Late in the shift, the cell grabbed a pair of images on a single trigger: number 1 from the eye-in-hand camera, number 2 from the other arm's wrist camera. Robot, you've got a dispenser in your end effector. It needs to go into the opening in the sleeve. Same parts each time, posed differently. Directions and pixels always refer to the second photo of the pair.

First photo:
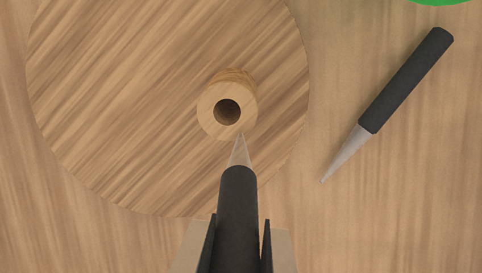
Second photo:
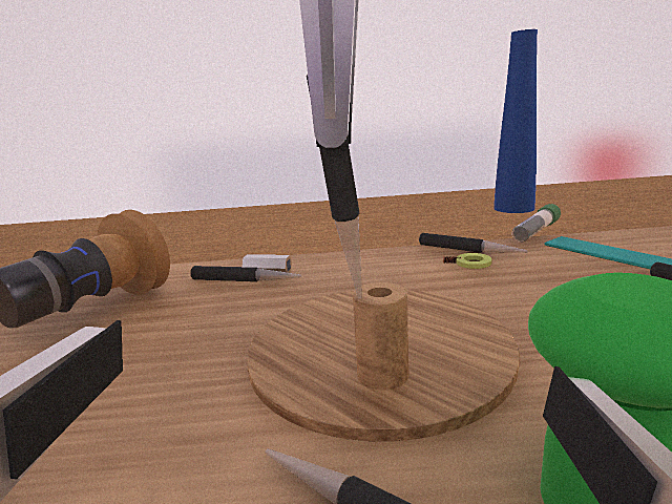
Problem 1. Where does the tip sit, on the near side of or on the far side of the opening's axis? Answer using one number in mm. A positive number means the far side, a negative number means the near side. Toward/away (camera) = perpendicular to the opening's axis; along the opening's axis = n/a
-4.6

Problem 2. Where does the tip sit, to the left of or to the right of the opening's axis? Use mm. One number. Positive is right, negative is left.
-6.9

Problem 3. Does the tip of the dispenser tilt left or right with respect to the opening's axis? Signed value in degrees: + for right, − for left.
6
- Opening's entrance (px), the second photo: x=379, y=292
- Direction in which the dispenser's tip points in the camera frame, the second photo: [0.17, 0.93, 0.33]
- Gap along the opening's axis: 0.2 mm

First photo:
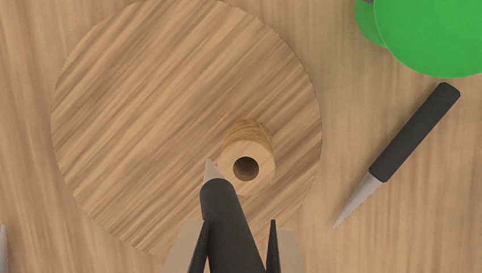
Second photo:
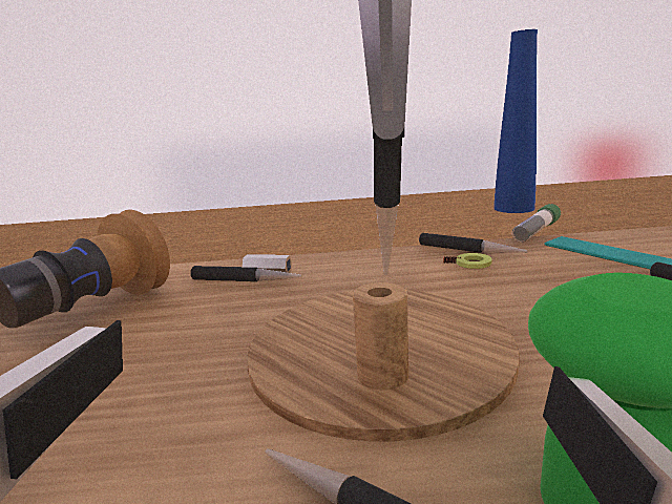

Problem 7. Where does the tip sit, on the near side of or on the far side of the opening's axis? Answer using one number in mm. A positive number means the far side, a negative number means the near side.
12.2

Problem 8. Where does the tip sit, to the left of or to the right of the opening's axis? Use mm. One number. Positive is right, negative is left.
2.5

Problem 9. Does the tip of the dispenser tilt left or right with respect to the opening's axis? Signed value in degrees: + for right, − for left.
-2
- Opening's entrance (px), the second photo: x=379, y=292
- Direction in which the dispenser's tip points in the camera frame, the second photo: [0.04, 0.87, 0.49]
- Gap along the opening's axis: 2.1 mm

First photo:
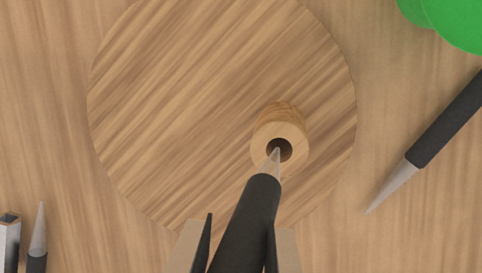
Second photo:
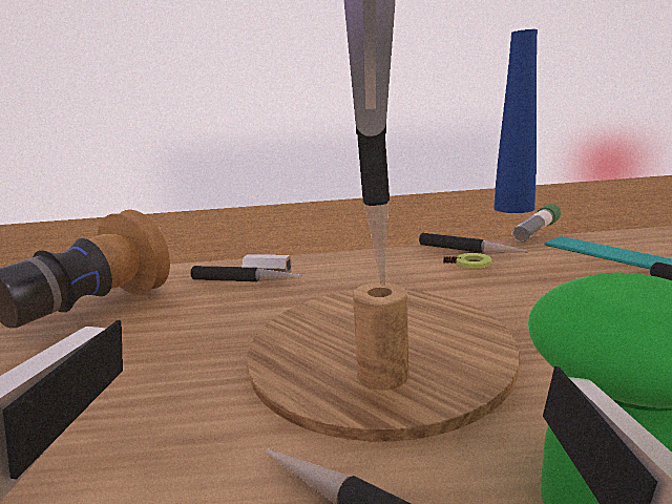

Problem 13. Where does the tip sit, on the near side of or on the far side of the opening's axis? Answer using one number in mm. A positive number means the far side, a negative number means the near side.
0.6

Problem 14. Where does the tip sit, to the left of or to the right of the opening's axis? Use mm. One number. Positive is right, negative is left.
1.2

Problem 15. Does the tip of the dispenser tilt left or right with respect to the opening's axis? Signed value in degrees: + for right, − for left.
2
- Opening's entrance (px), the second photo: x=379, y=292
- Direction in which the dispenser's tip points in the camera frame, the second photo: [0.10, 0.97, 0.23]
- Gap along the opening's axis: 2.6 mm

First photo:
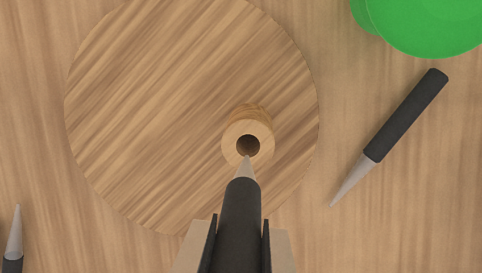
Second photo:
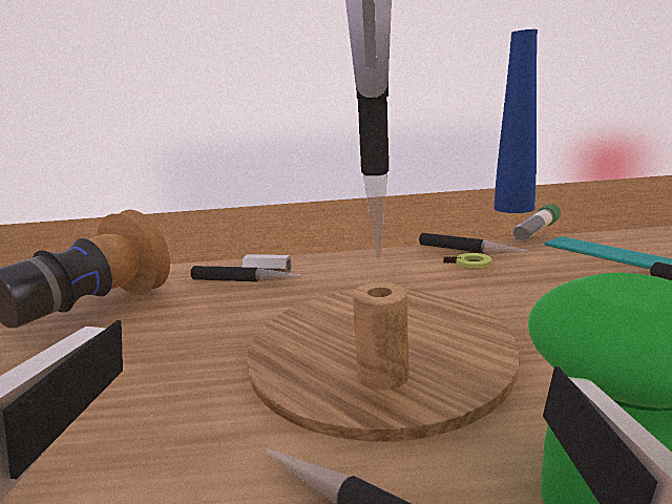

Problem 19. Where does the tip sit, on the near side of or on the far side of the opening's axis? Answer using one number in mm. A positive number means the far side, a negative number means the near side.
0.0

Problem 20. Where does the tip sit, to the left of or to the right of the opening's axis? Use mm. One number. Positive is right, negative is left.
0.0

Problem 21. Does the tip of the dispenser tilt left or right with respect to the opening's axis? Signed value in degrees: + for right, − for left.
0
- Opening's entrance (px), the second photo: x=379, y=292
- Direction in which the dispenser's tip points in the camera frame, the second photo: [0.07, 0.95, 0.31]
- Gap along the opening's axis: 13.0 mm

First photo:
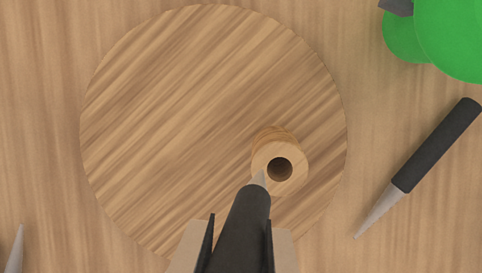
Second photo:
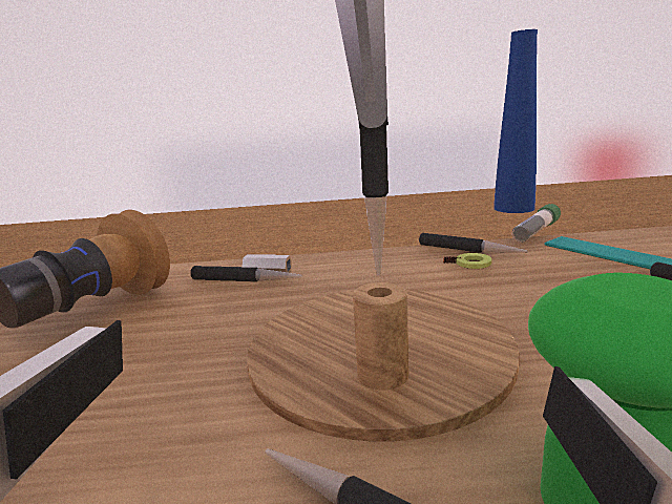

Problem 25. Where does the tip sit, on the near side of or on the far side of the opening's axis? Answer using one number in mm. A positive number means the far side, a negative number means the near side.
6.2

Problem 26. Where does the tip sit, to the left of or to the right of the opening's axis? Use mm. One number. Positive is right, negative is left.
-0.2

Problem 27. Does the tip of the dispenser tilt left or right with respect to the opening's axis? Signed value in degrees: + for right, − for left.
0
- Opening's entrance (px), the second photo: x=379, y=292
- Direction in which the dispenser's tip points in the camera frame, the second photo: [0.06, 0.97, 0.23]
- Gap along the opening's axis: 4.0 mm

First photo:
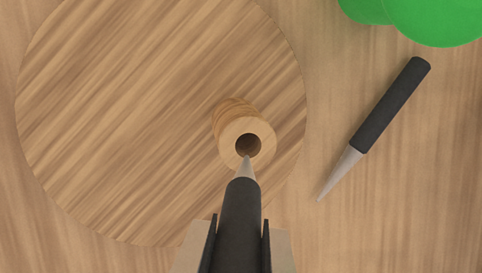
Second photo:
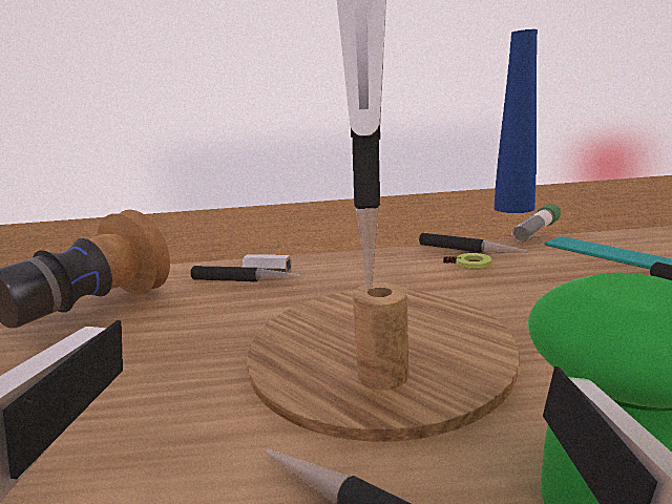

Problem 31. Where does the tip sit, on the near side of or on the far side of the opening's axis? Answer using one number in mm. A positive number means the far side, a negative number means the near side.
0.4

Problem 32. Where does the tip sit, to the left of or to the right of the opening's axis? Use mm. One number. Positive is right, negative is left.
-3.6

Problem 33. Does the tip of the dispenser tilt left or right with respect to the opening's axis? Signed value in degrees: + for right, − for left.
-1
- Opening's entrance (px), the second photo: x=379, y=292
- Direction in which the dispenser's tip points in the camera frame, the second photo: [0.04, 0.99, 0.13]
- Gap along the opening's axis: 1.0 mm
